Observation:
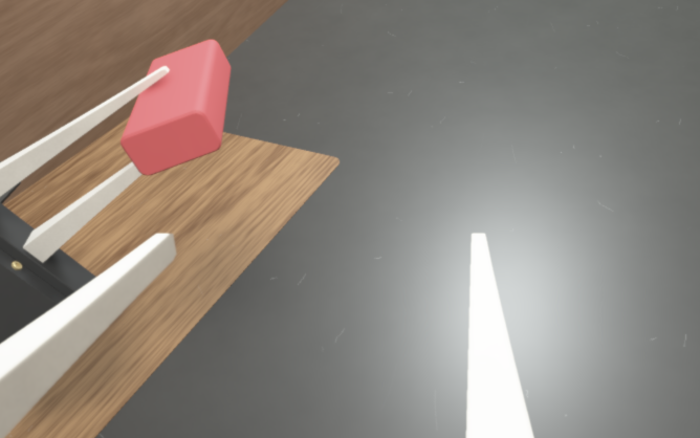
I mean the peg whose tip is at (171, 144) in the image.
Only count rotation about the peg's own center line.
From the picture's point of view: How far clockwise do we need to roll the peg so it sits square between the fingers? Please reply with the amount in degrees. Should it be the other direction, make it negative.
-15

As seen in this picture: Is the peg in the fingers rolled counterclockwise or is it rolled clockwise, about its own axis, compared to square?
clockwise
